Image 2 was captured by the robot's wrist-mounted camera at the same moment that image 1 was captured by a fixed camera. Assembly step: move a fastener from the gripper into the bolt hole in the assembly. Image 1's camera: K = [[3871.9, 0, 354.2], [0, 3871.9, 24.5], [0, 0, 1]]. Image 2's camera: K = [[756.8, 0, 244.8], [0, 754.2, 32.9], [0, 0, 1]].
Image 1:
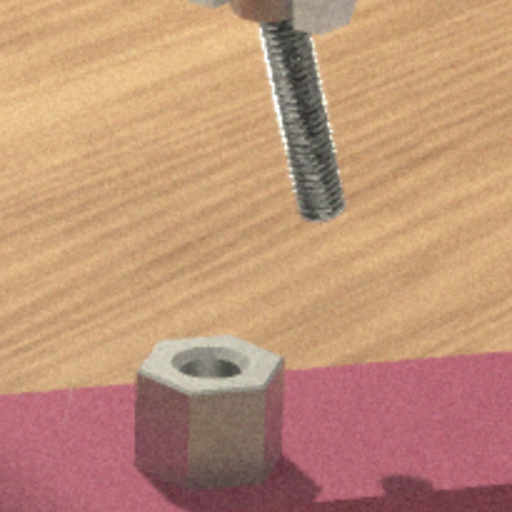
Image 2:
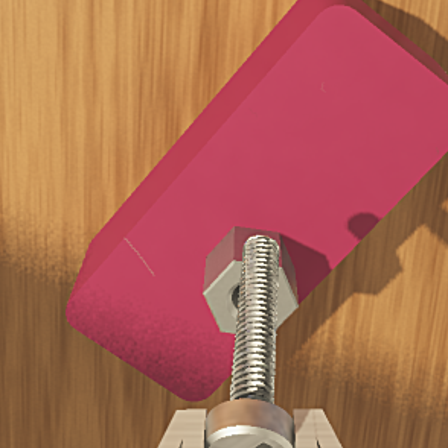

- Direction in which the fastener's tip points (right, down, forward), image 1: [0.17, 0.86, 0.49]
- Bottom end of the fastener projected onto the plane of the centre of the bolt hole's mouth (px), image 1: (318, 314)
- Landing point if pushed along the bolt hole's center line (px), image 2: (259, 205)
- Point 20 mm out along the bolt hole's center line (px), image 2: (251, 378)
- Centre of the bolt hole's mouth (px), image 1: (211, 362)
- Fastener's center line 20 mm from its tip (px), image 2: (254, 356)
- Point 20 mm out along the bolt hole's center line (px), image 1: (215, 204)

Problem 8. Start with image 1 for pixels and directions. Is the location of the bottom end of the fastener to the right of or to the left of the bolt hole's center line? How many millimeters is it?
12.7 mm right

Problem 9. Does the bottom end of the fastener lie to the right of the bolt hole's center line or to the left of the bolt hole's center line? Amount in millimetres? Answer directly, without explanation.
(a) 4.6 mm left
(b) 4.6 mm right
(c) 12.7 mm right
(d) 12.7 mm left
c
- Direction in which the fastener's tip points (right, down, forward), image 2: [0.07, -0.53, 0.85]
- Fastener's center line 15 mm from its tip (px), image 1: (300, 105)
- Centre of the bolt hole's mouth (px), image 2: (251, 301)

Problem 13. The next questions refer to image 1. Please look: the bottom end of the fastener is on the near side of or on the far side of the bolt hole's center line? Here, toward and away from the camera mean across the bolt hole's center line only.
Far side
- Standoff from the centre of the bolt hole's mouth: 13.6 mm
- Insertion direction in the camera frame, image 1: [-0.04, 0.95, 0.32]
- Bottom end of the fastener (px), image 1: (322, 210)
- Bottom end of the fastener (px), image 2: (261, 247)

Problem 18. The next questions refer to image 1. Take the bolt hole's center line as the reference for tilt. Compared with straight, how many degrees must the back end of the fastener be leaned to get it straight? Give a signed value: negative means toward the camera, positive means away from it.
+11°

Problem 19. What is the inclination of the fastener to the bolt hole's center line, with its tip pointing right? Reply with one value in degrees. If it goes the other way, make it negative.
12
